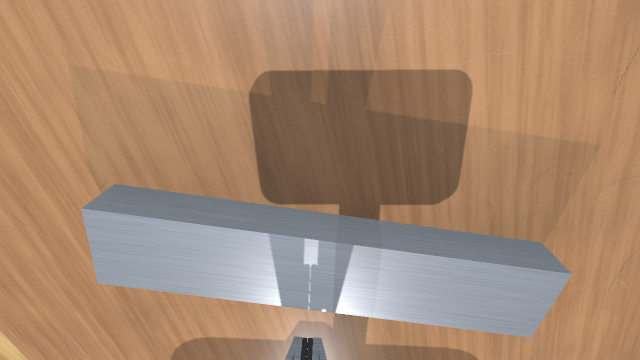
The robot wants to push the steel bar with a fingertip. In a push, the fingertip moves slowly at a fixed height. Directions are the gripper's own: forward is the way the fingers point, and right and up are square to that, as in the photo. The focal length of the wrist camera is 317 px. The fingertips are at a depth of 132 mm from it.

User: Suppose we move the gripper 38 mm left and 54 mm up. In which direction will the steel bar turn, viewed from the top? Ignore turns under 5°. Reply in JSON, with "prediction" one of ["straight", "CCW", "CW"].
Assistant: {"prediction": "CW"}
